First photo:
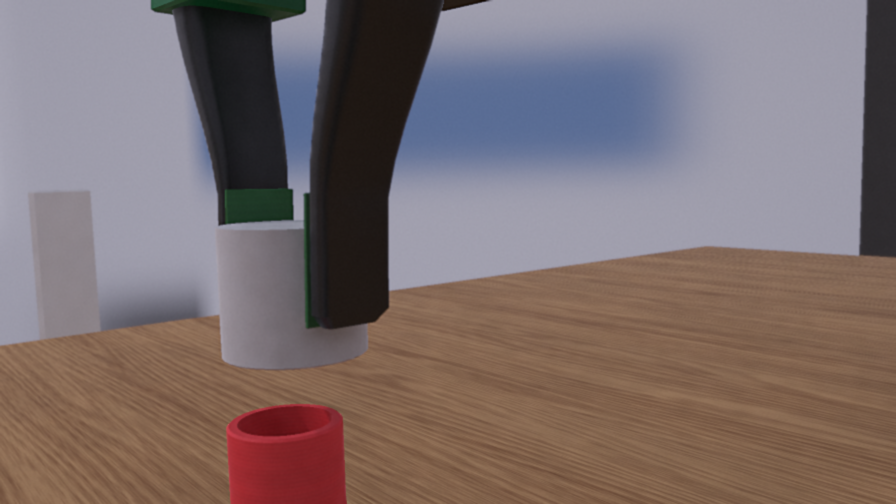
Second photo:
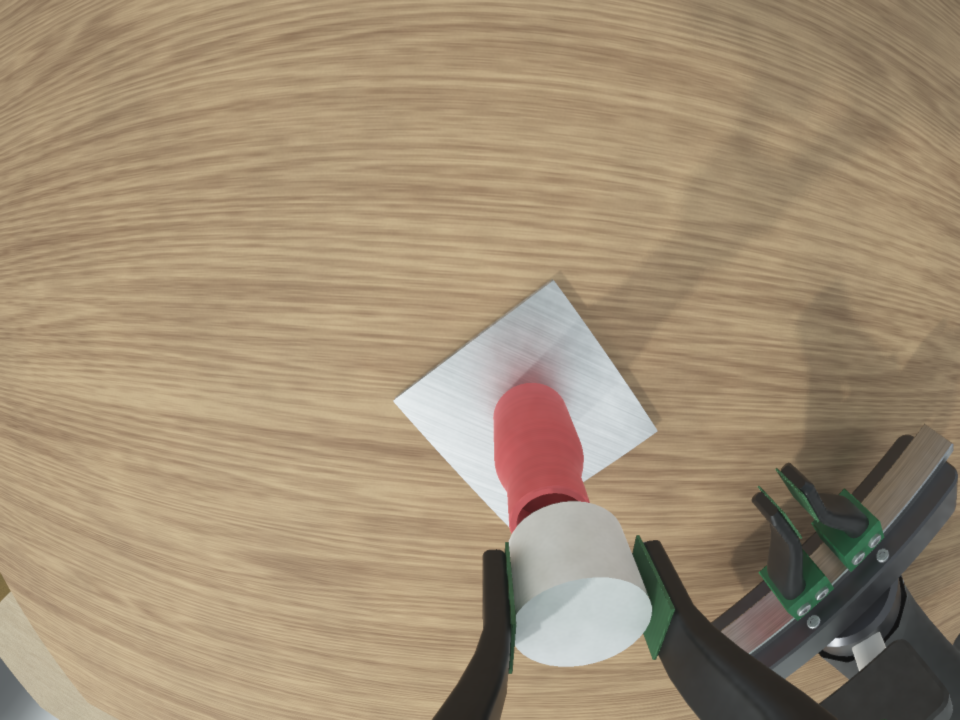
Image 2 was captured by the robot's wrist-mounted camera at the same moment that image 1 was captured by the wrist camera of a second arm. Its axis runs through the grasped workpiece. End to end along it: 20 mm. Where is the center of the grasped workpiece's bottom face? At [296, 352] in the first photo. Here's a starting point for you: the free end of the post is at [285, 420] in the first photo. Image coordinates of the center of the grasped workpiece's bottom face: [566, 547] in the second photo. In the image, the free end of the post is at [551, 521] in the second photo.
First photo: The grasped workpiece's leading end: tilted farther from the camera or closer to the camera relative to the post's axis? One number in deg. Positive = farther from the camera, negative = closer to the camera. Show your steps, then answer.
If it were straight, the grasped workpiece would be seen about 77° from end-on
It's seen about 77° from end-on
Its back end leans 77 - 77 = 0°
So: 0
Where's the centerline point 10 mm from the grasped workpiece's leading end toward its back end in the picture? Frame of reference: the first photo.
[293, 288]
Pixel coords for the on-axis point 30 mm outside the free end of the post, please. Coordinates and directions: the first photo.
[276, 229]
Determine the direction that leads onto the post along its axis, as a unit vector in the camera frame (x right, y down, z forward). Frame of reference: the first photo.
[0.02, 0.99, 0.10]
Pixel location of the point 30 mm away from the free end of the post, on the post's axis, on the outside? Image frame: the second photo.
[571, 630]
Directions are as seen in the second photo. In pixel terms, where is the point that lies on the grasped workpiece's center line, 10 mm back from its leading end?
[573, 584]
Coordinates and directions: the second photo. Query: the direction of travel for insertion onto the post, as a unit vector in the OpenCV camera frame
[0.02, -0.29, 0.96]
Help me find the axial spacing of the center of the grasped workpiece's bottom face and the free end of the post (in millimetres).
10.8
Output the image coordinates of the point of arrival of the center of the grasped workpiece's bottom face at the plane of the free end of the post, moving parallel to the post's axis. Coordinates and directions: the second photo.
[558, 515]
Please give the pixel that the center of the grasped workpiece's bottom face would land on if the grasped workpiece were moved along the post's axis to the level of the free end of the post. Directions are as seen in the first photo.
[299, 419]
